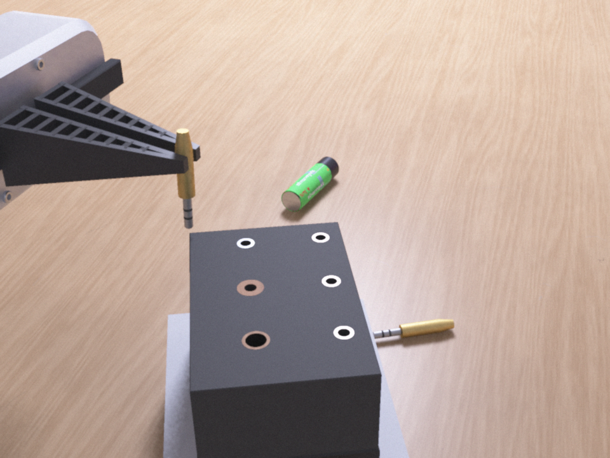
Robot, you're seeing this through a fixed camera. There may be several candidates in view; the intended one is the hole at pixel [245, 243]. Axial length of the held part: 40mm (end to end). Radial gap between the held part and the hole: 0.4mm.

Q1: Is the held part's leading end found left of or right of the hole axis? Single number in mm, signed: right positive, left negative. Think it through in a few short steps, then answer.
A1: Lower end at (188,227), hole at (245,243)
Gap along the axis ≈ 2.8 mm
Pushed straight in, it lands at (189,233)
Its miss has a component of 55.2 px left
Scale that way ≈ 2.59 px/mm
Offset = 55.2 / 2.59 = 21.3 mm
Final answer: -21.3
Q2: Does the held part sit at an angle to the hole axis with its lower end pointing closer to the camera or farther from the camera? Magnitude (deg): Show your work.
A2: Lower end at (188,227)
30 mm back along its center line: (184,156)
If it were straight, that would be at (181,158)
The difference has a component of 2.0 px farther from the camera
At about 1.23 px/mm, that's 2.0 / 1.23 = 1.6 mm
Its tail end leans asin(1.6 / 30) = 3° that way, so its lower end points closer to the camera
Final answer: 3° closer
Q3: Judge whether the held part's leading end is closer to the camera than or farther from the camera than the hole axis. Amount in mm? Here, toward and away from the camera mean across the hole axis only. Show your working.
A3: Lower end at (188,227), hole at (245,243)
Gap along the axis ≈ 2.8 mm
Pushed straight in, it lands at (189,233)
Its miss has a component of 14.5 px farther from the camera
Scale that way ≈ 1.39 px/mm
Offset = 14.5 / 1.39 = 10.4 mm
Final answer: 10.4 mm farther
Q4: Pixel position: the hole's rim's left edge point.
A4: (240,243)
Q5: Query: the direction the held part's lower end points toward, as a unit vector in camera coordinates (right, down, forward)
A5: [-0.01, 0.87, 0.49]
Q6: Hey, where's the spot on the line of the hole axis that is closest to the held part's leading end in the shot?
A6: (245,237)
